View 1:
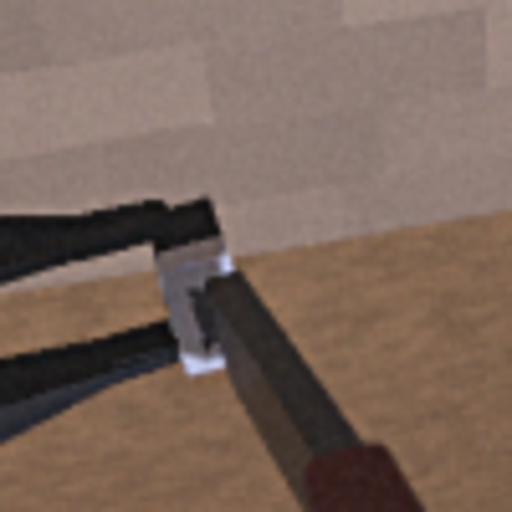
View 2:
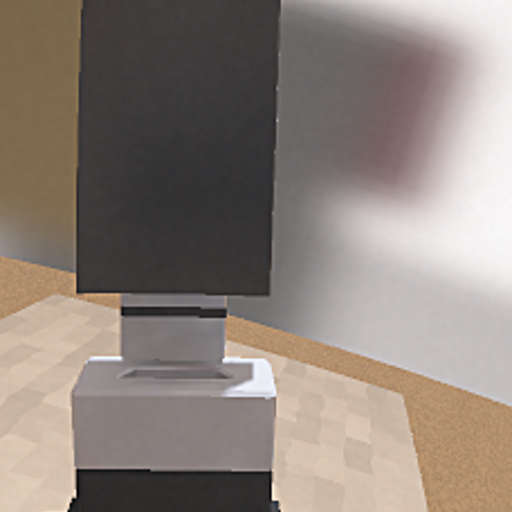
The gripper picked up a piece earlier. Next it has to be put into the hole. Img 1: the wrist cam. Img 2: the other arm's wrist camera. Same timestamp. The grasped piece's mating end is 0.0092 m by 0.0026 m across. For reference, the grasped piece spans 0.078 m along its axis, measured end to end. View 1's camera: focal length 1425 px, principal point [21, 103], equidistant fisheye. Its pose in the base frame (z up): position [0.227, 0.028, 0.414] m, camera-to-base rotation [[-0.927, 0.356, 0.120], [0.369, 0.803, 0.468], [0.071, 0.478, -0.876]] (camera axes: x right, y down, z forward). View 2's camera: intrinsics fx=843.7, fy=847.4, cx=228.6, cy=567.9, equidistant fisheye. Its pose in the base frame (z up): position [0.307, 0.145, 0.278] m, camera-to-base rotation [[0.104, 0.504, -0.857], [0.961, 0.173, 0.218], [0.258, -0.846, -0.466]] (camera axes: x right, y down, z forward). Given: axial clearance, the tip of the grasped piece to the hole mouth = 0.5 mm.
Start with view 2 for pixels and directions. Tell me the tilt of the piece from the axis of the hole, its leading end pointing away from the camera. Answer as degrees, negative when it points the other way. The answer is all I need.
-8
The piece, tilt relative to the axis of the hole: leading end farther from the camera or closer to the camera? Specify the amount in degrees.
closer, 8 degrees
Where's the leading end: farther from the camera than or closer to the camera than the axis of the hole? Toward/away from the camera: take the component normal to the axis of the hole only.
farther
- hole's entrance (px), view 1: [207, 316]
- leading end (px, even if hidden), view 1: [224, 311]
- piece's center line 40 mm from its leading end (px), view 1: [308, 443]
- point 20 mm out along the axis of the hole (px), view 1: [223, 382]
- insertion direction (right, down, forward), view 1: [0.02, -0.28, 0.96]
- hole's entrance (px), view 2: [175, 372]
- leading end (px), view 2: [173, 358]
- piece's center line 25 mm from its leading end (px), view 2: [179, 76]
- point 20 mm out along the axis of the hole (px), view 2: [177, 137]
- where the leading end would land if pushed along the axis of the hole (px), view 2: [173, 363]
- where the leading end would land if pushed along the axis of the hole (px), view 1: [224, 309]
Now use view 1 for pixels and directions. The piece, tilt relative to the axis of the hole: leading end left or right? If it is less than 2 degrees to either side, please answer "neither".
left
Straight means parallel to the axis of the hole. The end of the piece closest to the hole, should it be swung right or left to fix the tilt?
It should be swung right.
